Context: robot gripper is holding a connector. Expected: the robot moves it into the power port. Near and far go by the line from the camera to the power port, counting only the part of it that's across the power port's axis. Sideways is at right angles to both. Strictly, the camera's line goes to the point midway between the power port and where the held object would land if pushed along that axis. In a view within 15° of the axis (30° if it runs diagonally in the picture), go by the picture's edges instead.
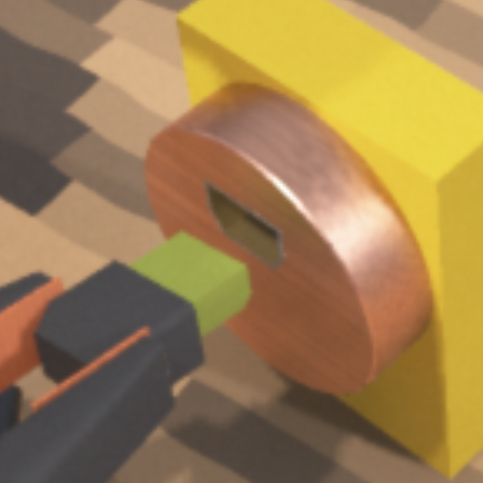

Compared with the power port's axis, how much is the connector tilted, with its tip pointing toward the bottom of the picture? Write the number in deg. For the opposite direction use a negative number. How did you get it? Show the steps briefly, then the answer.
Tip at (218, 271)
30 mm back along its center line: (90, 357)
If it were straight, that would be at (93, 372)
The difference has a component of 13.9 px toward the top of the picture
At about 5.8 px/mm, that's 13.9 / 5.8 = 2.4 mm
Its back end leans asin(2.4 / 30) = 5° that way, so its tip points toward the bottom of the picture
Answer: 5
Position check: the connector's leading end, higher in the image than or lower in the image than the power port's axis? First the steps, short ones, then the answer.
Tip at (218, 271), power port at (245, 228)
Gap along the axis ≈ 8.5 mm
Pushed straight in, it lands at (252, 244)
Its miss has a component of 17.1 px toward the bottom of the picture
Scale that way ≈ 5.48 px/mm
Offset = 17.1 / 5.48 = 3.1 mm
Answer: lower
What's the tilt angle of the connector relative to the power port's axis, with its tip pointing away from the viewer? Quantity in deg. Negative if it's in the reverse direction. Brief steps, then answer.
Tip at (218, 271)
30 mm back along its center line: (90, 357)
If it were straight, that would be at (93, 372)
The difference has a component of 5.5 px toward the viewer
At about 1.88 px/mm, that's 5.5 / 1.88 = 2.9 mm
Its back end leans asin(2.9 / 30) = 6° that way, so its tip points away from the viewer
Answer: 6
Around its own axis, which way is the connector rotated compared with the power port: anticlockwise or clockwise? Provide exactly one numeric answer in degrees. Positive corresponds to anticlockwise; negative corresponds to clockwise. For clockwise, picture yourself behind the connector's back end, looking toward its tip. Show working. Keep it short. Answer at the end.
Across its tip, its midline runs from (214, 247) to (222, 294)
Matched to the power port, that would run from (218, 249) to (219, 292)
So it's rolled about 10° anticlockwise
Answer: 10
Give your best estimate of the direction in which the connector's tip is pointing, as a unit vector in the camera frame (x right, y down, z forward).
[0.67, -0.45, 0.59]
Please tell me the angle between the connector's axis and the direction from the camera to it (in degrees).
62°
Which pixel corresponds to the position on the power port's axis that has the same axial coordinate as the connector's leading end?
(211, 255)
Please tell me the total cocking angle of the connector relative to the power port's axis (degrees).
7°
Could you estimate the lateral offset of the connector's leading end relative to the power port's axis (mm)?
3.6 mm
